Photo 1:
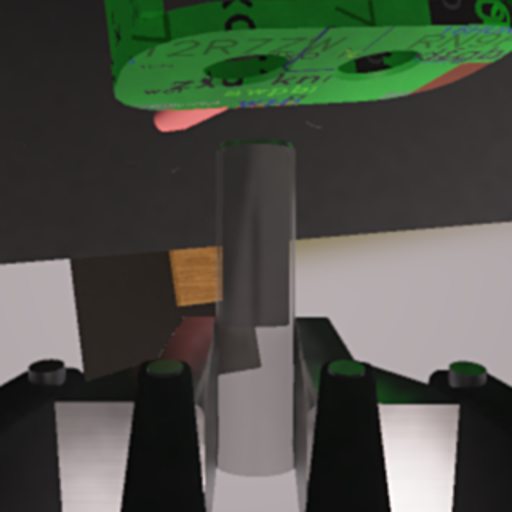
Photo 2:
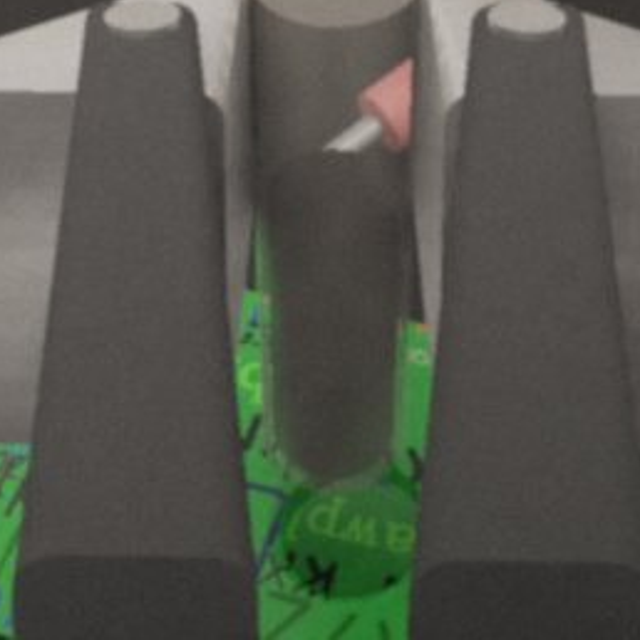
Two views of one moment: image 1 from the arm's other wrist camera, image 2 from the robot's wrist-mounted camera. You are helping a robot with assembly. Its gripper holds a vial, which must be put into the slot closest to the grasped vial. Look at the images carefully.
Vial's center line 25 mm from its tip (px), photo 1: (255, 297)
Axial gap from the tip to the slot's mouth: 12.4 mm
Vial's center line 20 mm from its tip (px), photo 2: (333, 279)
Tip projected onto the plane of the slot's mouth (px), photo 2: (350, 518)
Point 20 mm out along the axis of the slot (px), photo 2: (322, 381)
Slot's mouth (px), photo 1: (245, 71)

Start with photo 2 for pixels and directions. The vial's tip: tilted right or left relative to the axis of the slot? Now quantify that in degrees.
Left, 8 degrees
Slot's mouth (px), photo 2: (351, 518)
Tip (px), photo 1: (256, 144)
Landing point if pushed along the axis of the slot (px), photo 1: (246, 71)
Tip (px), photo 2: (333, 435)
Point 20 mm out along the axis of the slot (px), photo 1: (261, 190)

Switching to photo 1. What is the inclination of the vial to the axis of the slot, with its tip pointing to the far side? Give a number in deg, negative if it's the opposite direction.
-1
